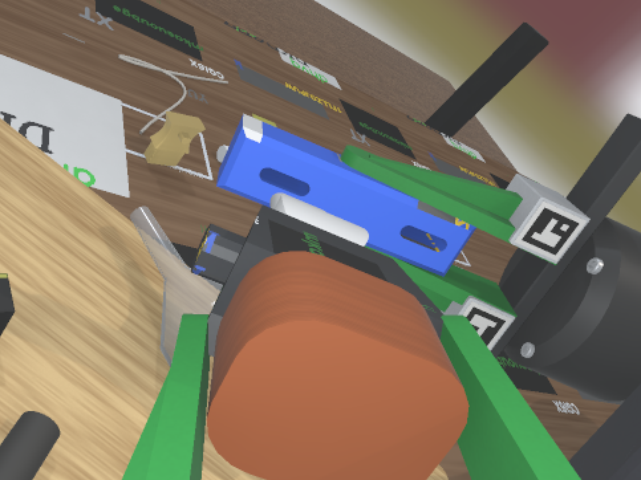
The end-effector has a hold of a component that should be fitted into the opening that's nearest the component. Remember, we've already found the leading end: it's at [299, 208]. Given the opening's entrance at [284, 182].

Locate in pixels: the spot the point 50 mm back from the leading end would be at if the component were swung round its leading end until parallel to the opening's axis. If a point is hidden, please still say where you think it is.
[321, 325]
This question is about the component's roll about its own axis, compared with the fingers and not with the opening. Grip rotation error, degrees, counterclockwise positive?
-23°
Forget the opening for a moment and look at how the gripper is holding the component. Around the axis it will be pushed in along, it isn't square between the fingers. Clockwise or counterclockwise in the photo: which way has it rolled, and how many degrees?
clockwise, 23 degrees
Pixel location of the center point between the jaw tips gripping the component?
[319, 328]
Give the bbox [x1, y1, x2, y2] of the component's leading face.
[271, 192, 327, 224]
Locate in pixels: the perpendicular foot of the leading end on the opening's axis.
[290, 223]
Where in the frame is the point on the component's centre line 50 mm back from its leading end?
[318, 319]
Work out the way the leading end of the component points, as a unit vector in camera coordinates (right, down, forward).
[0.02, -0.39, 0.92]
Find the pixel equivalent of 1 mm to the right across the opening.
3.3
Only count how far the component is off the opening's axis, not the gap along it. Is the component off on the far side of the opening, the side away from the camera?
No
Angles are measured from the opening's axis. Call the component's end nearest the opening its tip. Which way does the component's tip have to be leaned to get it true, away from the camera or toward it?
Toward
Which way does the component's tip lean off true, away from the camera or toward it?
Away
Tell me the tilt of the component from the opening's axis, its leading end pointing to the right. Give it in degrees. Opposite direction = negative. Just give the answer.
0
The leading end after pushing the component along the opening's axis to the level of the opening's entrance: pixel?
[292, 169]
